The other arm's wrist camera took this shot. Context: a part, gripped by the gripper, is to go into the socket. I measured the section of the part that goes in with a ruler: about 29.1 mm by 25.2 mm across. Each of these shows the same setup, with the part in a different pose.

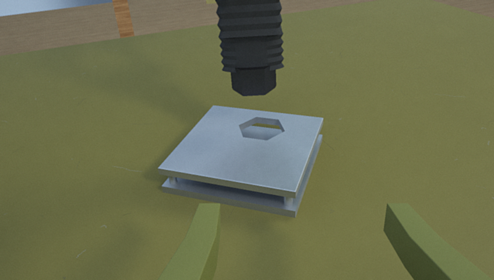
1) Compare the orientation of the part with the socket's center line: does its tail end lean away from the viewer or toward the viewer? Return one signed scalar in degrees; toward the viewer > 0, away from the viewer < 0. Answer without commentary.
-4

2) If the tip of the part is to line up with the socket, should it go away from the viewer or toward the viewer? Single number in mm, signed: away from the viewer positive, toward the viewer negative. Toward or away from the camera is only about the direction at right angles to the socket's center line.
-1.3

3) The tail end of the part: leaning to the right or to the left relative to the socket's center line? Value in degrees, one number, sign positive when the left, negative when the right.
1

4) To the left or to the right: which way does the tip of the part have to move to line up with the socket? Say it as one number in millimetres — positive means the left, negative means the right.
-3.7
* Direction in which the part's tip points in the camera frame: [0.07, 0.88, 0.47]
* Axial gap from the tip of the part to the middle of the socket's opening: 29.1 mm

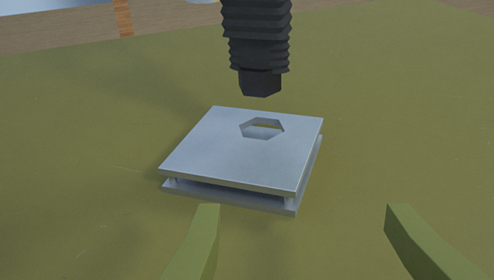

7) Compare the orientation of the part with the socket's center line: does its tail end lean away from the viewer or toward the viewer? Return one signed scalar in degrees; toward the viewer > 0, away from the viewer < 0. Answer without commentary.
0

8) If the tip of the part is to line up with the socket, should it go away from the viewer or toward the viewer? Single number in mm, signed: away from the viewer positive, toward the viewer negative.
0.0

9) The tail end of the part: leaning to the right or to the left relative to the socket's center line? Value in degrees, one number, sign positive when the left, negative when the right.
0

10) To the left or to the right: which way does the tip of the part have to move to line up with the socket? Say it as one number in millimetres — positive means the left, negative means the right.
0.0
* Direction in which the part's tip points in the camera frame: [0.05, 0.85, 0.53]
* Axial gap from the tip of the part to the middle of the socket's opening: 29.4 mm
